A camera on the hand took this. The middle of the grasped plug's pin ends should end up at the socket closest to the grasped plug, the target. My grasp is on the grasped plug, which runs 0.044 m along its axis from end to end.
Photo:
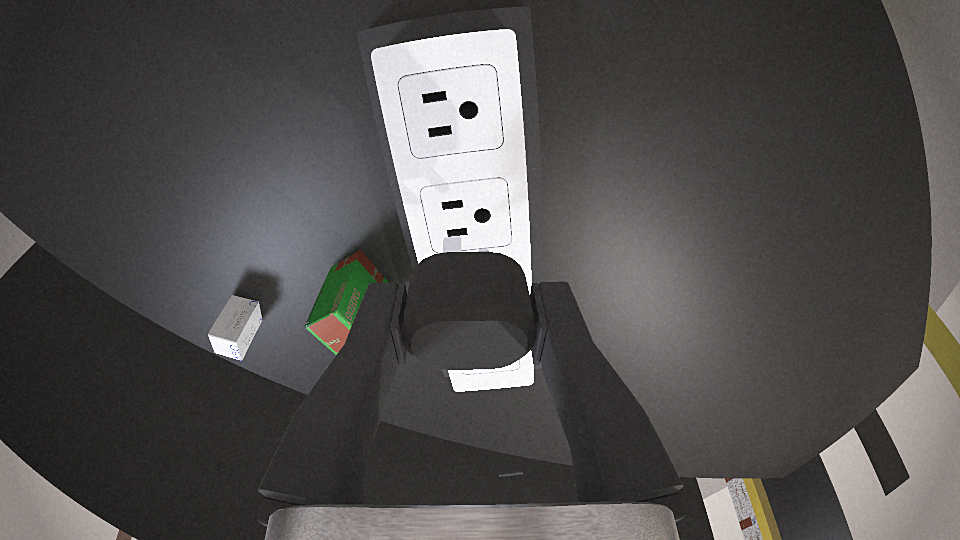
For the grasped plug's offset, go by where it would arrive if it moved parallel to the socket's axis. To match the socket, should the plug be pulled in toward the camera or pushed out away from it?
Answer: Pulled in
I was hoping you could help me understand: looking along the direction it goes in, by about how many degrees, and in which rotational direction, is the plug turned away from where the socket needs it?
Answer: 7° clockwise
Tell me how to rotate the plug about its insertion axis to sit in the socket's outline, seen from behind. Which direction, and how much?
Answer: Counterclockwise, 7 degrees
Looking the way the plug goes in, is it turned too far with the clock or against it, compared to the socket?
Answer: With it
